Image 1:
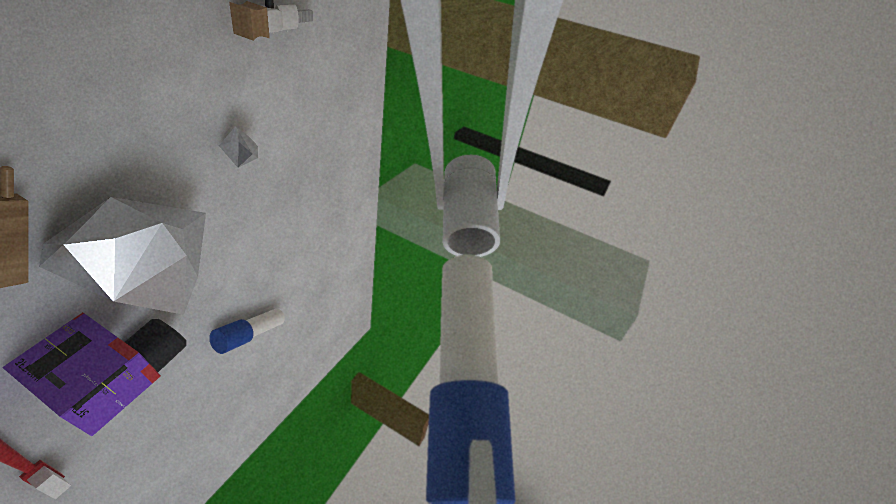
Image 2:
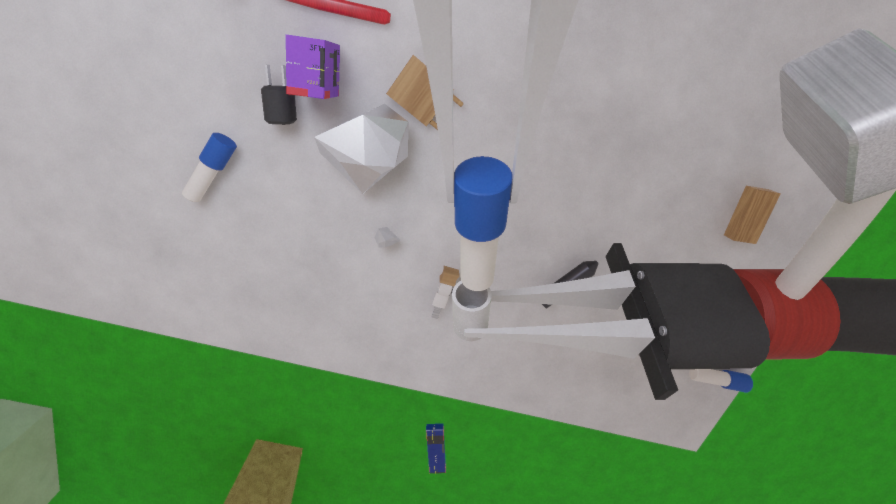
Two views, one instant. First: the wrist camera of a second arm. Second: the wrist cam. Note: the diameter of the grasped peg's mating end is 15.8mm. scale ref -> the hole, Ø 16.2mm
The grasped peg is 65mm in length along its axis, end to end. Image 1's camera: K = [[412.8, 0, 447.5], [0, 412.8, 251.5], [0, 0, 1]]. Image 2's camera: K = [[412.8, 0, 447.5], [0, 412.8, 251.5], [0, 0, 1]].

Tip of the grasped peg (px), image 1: (467, 265)
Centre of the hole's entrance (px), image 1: (471, 242)
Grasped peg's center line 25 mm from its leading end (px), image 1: (468, 339)
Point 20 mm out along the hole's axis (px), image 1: (472, 294)
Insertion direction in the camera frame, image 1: [0.01, -0.83, 0.56]
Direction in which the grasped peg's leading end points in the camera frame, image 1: [0.01, -0.83, 0.56]
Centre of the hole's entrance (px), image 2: (471, 294)
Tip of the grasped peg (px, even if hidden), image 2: (477, 278)
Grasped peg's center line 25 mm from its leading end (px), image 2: (479, 245)
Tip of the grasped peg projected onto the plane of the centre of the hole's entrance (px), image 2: (476, 291)
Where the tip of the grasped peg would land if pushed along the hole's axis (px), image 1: (466, 237)
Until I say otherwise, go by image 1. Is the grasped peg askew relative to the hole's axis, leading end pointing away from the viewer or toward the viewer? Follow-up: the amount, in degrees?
0°
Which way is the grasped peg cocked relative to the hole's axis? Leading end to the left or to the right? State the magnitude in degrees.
0°
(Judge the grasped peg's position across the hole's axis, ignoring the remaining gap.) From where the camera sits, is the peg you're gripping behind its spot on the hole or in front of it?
In front
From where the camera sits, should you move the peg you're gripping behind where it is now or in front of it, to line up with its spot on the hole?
Behind
